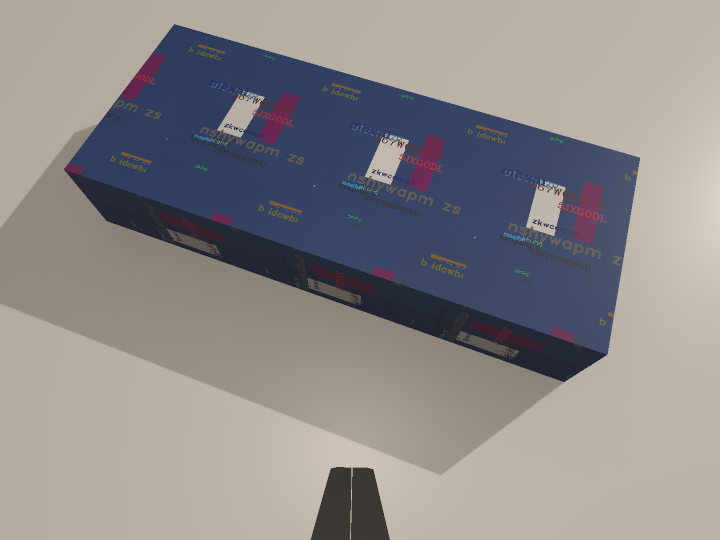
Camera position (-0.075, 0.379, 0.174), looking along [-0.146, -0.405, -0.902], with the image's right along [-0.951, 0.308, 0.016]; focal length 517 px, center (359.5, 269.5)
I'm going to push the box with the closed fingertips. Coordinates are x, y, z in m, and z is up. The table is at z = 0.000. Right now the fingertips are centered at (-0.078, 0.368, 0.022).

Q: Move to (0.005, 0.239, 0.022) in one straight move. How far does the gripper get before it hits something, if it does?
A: All the way
